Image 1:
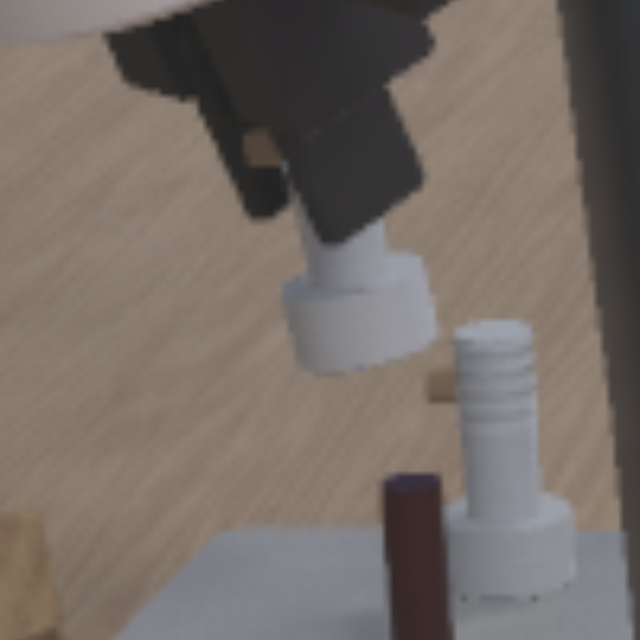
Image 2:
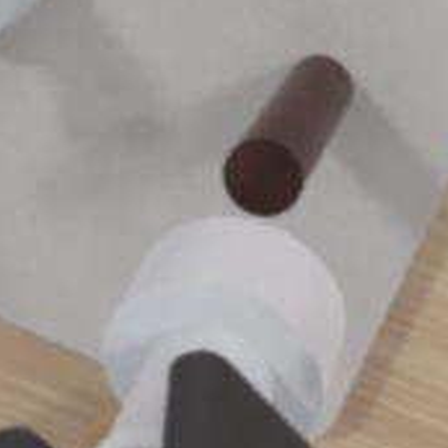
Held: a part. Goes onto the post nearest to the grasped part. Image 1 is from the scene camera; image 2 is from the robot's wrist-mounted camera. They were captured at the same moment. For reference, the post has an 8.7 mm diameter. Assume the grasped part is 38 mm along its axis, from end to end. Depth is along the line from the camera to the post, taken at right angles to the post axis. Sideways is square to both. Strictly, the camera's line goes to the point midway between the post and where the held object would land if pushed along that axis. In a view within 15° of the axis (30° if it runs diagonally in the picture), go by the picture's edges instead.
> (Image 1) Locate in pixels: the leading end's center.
(367, 348)

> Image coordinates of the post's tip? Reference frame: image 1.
(410, 481)

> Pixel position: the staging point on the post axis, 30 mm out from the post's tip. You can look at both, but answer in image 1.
(395, 270)

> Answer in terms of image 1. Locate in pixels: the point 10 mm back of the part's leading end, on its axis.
(352, 279)

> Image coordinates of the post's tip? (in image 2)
(262, 178)

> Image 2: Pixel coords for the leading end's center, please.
(240, 307)

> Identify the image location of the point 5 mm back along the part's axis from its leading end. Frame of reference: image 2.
(227, 339)

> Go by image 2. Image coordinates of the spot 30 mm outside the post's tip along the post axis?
(179, 308)

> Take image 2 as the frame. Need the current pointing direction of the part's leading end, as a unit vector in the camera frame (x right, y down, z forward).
[0.26, -0.64, 0.73]

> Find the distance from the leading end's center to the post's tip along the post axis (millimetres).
20

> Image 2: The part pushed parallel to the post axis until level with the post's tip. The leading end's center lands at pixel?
(287, 221)

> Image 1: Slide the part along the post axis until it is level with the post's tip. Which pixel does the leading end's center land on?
(378, 490)

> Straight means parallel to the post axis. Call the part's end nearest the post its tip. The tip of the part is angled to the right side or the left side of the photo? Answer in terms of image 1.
It is angled to the right side.

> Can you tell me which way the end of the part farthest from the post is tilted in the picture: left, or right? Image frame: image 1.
Left

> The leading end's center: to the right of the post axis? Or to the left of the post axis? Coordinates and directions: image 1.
Left

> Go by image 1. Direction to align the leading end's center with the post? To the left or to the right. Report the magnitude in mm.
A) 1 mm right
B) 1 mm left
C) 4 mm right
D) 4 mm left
C

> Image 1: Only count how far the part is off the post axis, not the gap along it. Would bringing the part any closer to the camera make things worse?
Yes

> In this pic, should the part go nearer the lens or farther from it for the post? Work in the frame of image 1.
Farther

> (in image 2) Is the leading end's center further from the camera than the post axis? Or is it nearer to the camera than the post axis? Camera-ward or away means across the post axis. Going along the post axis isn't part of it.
Further

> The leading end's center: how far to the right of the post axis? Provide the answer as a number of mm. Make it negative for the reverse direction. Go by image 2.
5

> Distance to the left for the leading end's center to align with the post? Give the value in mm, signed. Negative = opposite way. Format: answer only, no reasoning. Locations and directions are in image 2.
5
